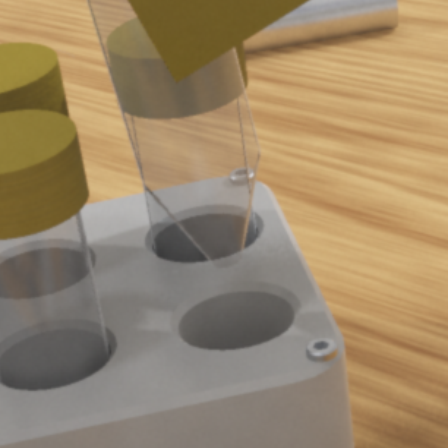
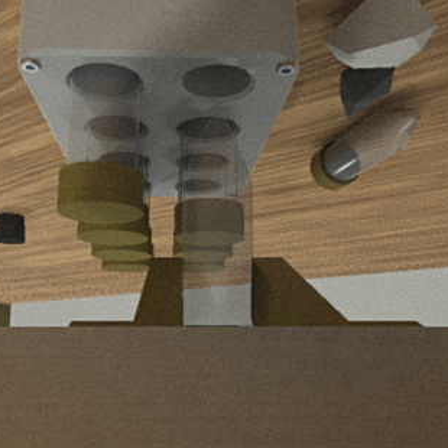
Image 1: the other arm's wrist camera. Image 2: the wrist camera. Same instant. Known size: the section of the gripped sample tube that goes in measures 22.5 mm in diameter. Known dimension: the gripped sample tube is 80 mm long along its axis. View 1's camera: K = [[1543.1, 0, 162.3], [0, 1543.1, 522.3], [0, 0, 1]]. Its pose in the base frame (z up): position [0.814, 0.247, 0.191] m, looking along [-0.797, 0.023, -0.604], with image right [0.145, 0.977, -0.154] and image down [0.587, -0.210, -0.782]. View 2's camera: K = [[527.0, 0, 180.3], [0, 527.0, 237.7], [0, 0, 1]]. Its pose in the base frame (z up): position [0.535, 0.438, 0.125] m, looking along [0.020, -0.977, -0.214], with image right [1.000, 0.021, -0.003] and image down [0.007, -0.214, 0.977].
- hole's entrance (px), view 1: (235, 314)
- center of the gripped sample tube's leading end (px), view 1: (227, 260)
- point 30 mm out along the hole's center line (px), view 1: (214, 174)
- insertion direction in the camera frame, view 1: [0.15, 0.78, 0.60]
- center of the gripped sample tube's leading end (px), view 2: (217, 119)
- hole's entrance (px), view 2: (216, 85)
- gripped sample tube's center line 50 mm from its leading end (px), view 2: (217, 271)
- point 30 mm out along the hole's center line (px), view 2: (217, 170)
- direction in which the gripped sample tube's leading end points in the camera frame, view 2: [0.01, -0.99, 0.10]
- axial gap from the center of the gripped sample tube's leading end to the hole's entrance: 12.3 mm
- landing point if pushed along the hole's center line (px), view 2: (216, 85)
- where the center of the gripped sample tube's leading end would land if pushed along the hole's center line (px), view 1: (235, 315)

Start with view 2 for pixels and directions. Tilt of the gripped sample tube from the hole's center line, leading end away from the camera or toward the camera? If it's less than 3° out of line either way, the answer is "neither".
toward

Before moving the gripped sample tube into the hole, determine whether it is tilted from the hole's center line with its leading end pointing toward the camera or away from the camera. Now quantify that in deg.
toward, 7°
